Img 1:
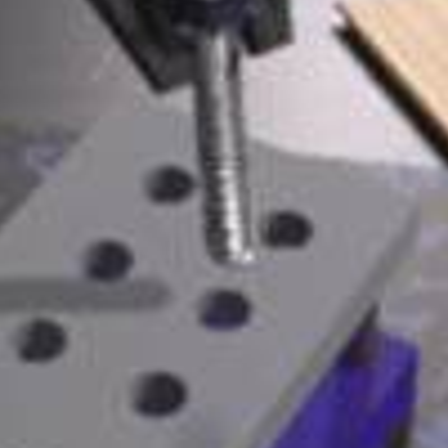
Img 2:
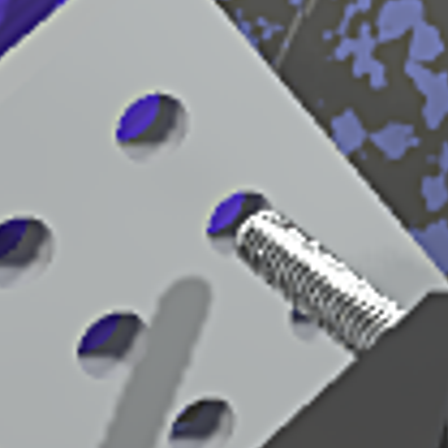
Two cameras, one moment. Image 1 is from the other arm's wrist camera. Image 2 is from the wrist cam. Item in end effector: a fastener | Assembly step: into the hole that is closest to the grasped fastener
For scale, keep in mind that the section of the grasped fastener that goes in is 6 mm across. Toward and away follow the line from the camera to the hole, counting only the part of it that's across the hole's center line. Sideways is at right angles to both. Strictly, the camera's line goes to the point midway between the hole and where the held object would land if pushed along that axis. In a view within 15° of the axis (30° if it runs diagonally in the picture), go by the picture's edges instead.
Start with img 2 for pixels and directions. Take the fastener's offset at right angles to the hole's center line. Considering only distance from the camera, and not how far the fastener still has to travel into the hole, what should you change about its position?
Move it farther from the camera
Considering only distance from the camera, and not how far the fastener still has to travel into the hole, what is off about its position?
It is too close to the camera
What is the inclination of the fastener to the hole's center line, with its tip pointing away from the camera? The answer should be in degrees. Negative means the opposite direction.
-2
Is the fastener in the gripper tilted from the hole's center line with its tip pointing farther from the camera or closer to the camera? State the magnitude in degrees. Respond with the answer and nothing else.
2 degrees closer
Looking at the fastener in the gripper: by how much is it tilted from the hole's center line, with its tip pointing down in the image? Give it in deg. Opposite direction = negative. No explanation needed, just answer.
-1
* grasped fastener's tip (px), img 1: (230, 249)
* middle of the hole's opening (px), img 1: (222, 309)
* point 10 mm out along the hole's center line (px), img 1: (220, 252)
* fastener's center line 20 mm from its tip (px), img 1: (220, 129)
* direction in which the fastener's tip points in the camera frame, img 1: [0.16, 0.74, 0.65]
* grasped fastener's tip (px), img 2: (261, 237)
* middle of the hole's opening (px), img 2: (240, 224)
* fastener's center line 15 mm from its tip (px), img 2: (336, 298)
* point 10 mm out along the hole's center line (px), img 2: (287, 259)
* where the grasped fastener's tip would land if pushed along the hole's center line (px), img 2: (225, 209)
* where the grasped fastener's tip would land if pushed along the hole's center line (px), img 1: (232, 294)
